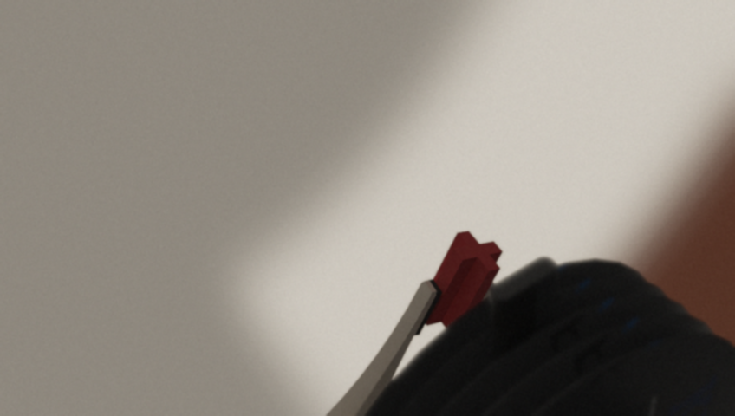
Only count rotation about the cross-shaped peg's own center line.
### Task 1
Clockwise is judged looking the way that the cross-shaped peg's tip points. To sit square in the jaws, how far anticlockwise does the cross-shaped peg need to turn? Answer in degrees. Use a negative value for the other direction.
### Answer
+5
